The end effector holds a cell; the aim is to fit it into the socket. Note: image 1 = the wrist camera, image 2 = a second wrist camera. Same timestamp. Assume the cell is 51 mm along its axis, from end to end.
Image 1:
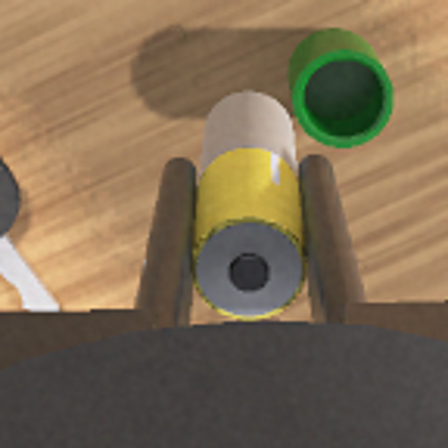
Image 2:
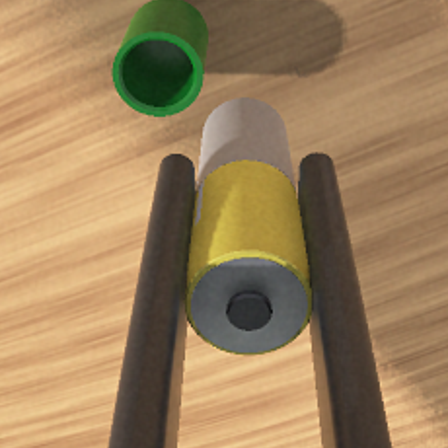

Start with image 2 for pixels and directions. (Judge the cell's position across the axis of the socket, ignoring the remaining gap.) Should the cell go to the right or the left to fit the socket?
It should go to the left.
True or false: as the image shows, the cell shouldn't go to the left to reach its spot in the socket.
False
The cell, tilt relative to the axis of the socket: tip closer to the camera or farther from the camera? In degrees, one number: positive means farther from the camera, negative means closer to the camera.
5.1
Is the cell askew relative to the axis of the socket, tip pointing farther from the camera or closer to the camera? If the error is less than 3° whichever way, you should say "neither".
Farther
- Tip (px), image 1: (248, 132)
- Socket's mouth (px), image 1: (343, 99)
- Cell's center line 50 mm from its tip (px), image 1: (249, 270)
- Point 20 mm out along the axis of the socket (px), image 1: (353, 126)
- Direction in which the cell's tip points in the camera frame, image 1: [-0.01, -0.40, 0.91]
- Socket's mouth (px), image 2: (157, 75)
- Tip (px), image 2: (244, 136)
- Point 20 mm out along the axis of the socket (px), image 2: (145, 118)
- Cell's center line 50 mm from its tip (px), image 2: (249, 307)
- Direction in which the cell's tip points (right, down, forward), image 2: [-0.02, -0.35, 0.94]
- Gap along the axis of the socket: 26 mm
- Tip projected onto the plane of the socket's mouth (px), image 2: (244, 78)
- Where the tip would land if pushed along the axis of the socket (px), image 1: (247, 97)
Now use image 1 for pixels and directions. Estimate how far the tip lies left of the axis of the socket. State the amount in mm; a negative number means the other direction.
17
